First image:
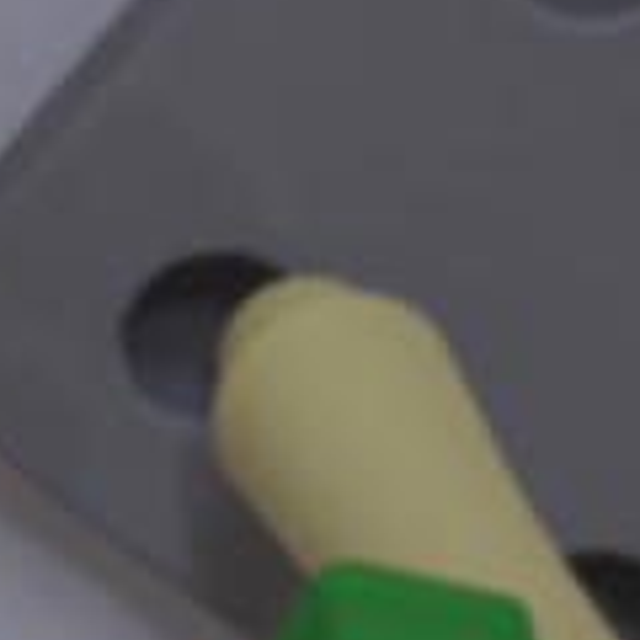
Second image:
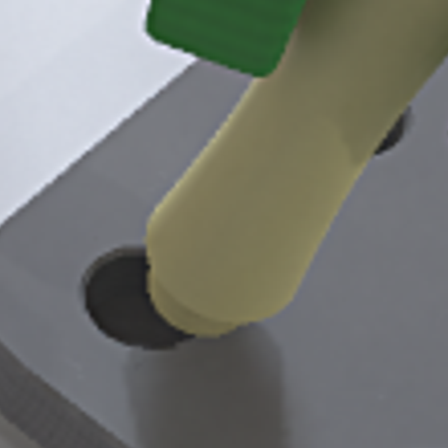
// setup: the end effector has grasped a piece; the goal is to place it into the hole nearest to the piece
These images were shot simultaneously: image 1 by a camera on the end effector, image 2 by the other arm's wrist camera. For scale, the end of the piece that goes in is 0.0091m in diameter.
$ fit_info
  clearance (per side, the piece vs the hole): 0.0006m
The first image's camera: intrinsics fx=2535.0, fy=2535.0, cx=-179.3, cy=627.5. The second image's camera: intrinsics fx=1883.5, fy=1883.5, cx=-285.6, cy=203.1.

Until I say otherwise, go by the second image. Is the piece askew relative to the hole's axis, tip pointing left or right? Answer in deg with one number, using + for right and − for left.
-11
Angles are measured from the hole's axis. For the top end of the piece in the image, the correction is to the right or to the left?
left
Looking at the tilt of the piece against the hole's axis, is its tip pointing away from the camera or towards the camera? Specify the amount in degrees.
away, 3 degrees
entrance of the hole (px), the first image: [214, 343]
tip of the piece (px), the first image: [295, 345]
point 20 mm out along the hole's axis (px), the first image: [256, 501]
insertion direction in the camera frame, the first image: [0.03, -0.49, 0.87]
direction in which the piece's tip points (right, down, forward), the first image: [-0.15, -0.56, 0.81]
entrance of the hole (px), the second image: [144, 297]
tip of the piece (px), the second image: [197, 292]
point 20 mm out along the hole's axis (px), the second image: [175, 151]
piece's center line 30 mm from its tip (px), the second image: [326, 96]
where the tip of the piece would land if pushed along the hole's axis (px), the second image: [195, 298]
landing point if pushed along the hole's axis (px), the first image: [292, 338]
